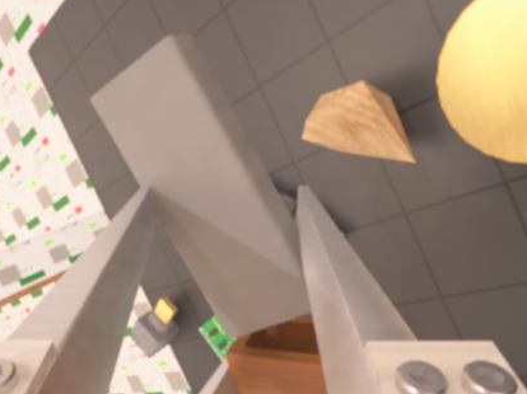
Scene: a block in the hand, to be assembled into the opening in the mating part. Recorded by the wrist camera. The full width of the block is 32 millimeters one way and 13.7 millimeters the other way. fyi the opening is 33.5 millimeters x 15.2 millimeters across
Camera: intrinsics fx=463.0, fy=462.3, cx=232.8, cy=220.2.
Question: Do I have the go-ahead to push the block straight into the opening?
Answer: Not yet. Swing the block's rear end 15° right and 11° closer to the camera, pivoting on its tip. Turn it 8° clockwise, as seen from its rear end. Move the block 4 mm right and 2 mm farther from the camera. Then guide it straight in.

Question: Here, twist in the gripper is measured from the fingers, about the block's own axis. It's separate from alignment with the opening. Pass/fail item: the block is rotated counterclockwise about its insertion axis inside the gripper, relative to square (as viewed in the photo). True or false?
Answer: False

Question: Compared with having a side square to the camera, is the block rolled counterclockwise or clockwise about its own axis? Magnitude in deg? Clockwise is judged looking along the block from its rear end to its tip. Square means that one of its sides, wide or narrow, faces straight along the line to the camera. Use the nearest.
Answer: Clockwise, 29°

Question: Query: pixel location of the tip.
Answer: (279, 313)

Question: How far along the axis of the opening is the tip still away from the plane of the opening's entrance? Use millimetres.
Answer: 11 mm

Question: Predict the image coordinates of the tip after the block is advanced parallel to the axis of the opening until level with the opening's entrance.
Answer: (286, 344)

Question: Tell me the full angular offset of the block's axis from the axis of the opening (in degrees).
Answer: 19°
